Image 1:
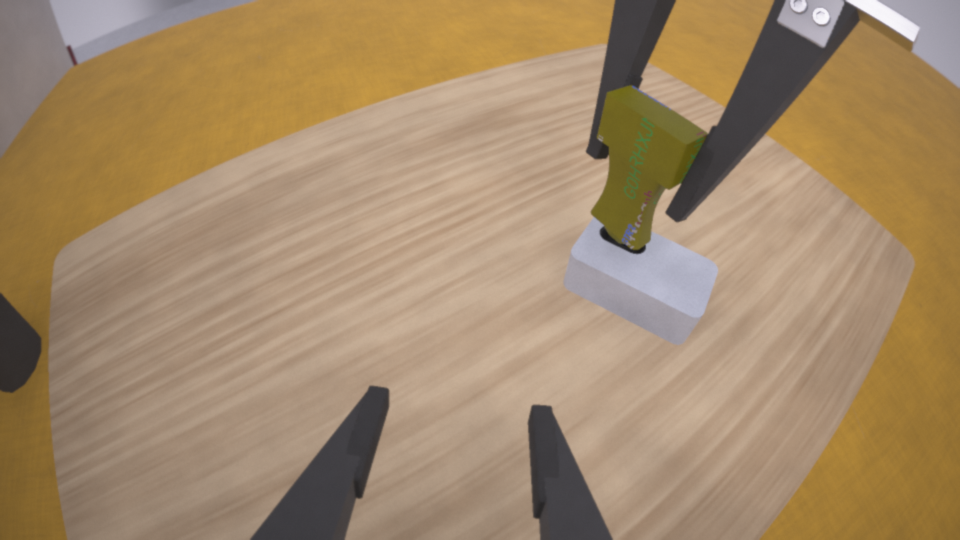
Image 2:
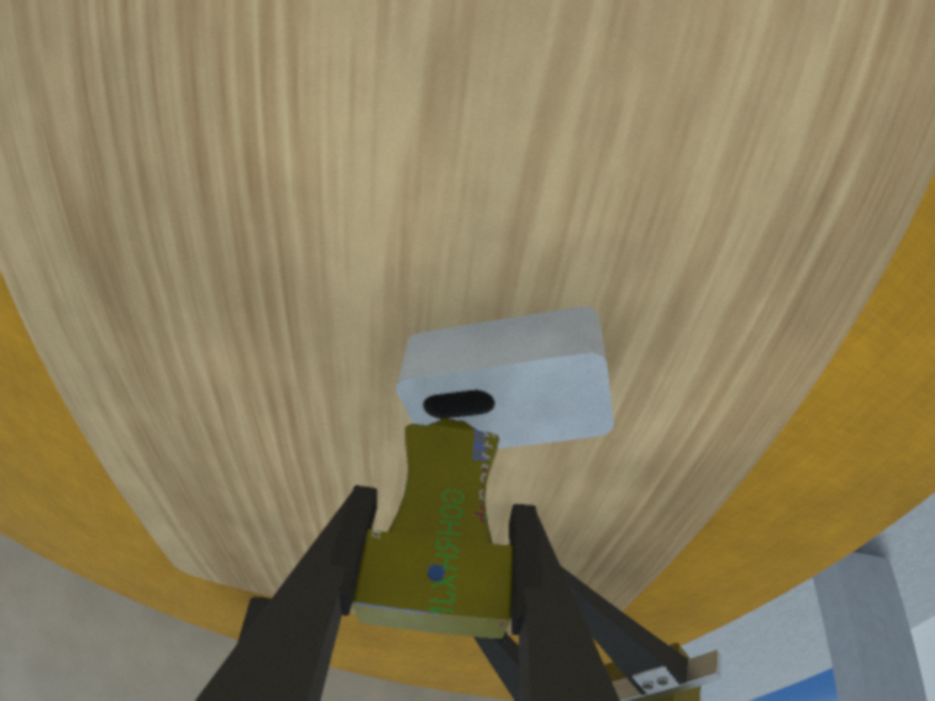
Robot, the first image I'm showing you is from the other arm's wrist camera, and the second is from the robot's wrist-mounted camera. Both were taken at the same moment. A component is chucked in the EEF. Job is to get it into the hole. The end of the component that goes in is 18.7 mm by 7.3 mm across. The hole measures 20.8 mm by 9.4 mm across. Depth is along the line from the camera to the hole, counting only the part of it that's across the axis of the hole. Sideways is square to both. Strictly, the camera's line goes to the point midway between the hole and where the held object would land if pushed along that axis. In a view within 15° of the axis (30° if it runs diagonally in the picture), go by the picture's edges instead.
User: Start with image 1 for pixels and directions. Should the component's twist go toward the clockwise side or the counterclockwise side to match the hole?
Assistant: counterclockwise

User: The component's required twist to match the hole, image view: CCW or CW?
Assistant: CCW

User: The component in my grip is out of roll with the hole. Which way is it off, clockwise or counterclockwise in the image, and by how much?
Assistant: Clockwise, by 21°.

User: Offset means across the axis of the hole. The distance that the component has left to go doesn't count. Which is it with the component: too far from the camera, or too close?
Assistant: Too close to the camera, 3.8 mm.

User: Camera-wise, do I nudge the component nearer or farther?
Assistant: farther

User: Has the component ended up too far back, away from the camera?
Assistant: No

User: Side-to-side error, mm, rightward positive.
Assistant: -3.1 mm

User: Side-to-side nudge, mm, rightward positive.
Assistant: 3.1 mm
